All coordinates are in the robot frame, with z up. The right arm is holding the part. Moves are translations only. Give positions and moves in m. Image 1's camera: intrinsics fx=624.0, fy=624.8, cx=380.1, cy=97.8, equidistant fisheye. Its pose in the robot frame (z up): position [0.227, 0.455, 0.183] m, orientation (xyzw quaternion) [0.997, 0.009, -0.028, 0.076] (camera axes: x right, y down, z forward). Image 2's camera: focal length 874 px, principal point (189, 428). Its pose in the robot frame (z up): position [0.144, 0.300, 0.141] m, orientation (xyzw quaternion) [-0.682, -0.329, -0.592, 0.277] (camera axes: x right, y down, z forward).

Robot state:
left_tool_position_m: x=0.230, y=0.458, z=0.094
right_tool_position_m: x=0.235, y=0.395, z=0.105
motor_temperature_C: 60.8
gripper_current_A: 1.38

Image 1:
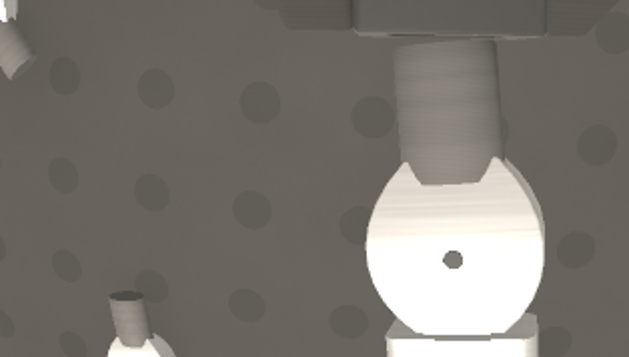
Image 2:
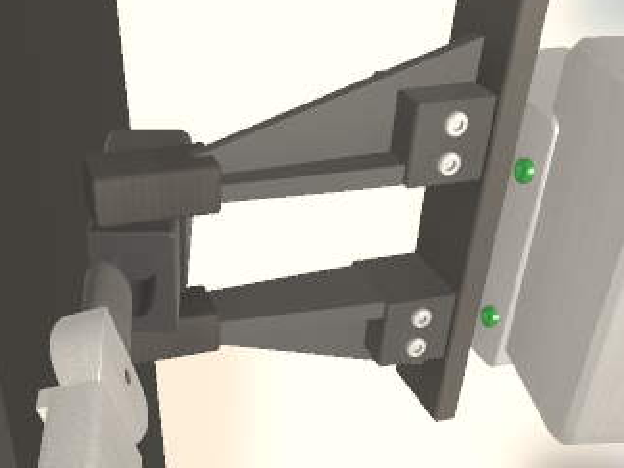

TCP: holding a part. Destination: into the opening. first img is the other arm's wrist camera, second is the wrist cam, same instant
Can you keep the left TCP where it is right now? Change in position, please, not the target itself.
x=0.000, y=0.000, z=0.000
